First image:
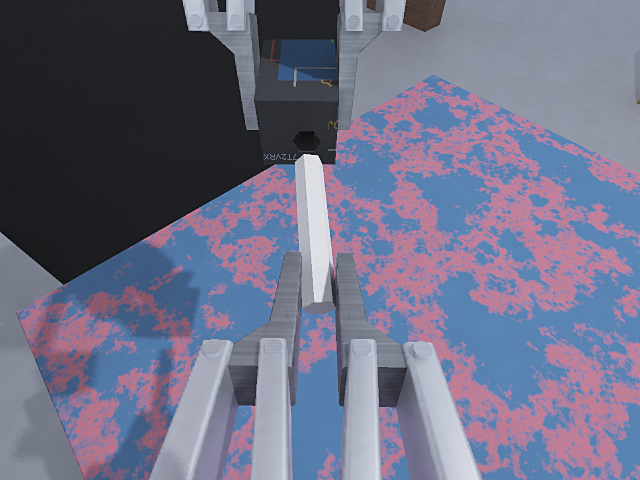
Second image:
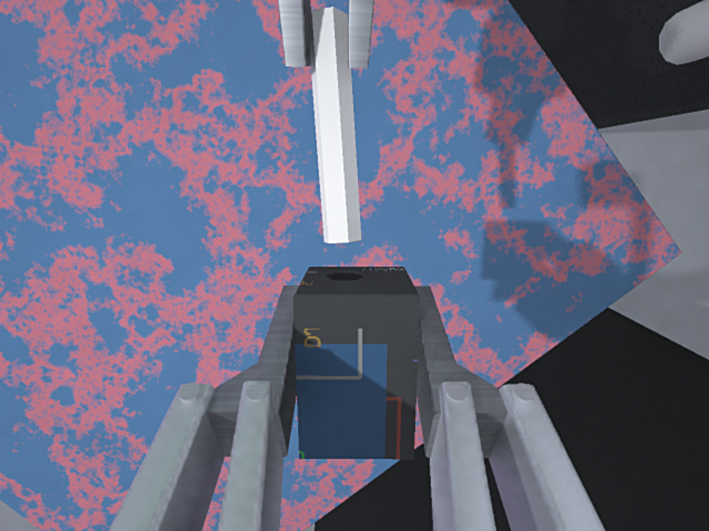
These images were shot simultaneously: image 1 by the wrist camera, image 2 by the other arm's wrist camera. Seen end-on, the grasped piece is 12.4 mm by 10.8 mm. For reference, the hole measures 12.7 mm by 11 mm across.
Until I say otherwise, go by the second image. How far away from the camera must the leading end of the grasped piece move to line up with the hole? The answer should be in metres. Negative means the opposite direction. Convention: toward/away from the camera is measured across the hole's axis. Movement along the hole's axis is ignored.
-0.003
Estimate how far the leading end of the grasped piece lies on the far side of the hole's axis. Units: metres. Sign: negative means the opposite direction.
0.003
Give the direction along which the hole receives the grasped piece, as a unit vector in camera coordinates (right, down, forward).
[0.00, 0.97, 0.22]
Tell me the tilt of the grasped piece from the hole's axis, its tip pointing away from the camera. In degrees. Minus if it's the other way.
-4
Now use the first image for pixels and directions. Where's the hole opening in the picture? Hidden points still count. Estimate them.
(306, 141)
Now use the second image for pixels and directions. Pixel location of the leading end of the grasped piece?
(342, 241)
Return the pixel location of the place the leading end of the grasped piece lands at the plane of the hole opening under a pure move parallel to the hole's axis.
(342, 273)
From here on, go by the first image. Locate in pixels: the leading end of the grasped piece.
(308, 163)
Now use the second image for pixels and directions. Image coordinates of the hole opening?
(345, 275)
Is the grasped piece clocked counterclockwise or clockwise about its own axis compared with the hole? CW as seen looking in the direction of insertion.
Clockwise
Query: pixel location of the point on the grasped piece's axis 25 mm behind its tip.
(337, 162)
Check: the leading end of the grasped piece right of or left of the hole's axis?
Left
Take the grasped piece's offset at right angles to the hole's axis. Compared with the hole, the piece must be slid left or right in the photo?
Right
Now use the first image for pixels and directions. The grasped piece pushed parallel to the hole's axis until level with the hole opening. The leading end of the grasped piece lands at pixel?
(308, 147)
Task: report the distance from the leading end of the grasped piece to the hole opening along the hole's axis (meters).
0.011 m
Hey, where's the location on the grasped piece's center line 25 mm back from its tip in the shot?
(312, 208)
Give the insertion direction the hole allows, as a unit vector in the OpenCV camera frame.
[-0.01, -0.81, 0.59]
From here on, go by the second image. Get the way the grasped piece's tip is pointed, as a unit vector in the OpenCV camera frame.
[0.06, 0.99, 0.15]
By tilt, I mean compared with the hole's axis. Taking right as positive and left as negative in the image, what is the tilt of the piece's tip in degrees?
3°
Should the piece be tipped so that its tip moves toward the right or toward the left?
Its tip should move toward the left.
